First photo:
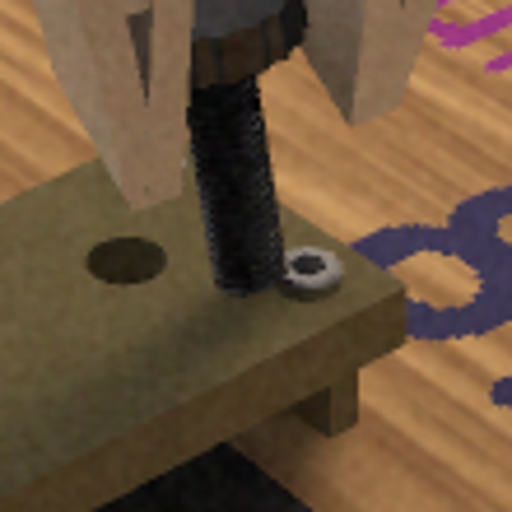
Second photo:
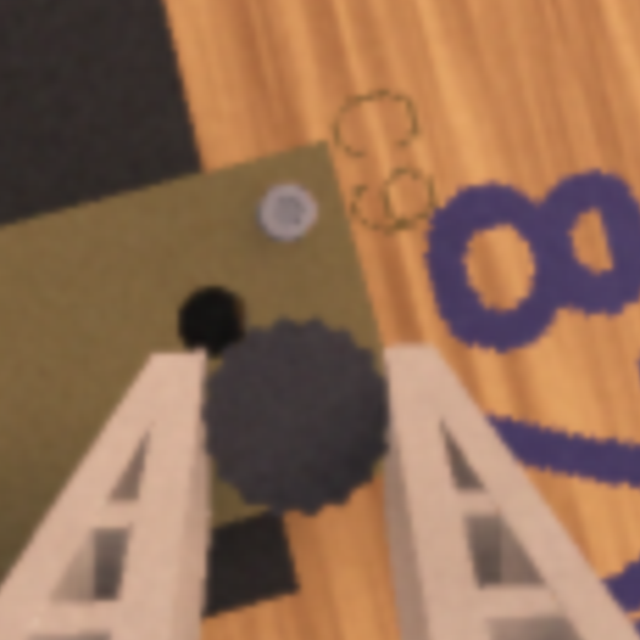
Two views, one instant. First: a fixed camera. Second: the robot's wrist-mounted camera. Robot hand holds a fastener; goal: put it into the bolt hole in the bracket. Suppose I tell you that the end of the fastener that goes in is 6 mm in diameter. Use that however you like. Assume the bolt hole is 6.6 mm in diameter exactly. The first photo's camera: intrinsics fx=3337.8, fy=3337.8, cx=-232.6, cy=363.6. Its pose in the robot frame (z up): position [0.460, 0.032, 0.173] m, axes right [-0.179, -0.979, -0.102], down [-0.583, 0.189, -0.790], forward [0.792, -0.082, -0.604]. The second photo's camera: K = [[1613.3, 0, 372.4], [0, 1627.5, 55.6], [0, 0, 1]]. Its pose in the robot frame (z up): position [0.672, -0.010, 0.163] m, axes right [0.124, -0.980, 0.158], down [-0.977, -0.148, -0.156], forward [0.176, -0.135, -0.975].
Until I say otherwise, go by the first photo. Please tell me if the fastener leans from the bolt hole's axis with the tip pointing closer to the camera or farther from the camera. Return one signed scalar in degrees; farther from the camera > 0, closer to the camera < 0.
-3.1
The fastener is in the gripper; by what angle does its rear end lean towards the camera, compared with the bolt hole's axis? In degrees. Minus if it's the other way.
-3.1
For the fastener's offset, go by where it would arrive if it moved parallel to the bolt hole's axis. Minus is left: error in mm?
9.7 mm
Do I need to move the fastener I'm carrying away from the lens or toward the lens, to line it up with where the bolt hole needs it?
I need to move it away from the lens.
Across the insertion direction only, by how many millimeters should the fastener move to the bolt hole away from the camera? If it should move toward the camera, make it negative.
+5.7 mm
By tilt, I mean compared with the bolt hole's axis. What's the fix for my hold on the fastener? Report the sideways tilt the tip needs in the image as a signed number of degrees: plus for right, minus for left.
-6.8°
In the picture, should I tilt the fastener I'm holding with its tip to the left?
Yes
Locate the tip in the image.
(250, 277)
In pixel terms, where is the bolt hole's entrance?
(126, 260)
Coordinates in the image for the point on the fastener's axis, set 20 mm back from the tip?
(214, 56)
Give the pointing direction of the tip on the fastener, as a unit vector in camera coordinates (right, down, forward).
[0.21, 0.81, 0.54]
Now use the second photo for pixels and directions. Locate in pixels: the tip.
(290, 426)
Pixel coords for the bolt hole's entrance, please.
(213, 322)
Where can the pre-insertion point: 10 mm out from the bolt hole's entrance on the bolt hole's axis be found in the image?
(220, 323)
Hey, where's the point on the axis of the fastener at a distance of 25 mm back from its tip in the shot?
(297, 415)
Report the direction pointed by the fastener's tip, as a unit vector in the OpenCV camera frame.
[-0.07, 0.25, 0.97]
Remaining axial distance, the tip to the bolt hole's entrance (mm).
2.2 mm
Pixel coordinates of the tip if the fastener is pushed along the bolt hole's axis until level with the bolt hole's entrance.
(288, 424)
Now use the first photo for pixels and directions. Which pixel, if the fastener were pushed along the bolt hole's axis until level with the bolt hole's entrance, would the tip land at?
(251, 299)
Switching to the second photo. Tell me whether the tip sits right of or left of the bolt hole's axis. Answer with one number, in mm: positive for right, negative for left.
+6.9
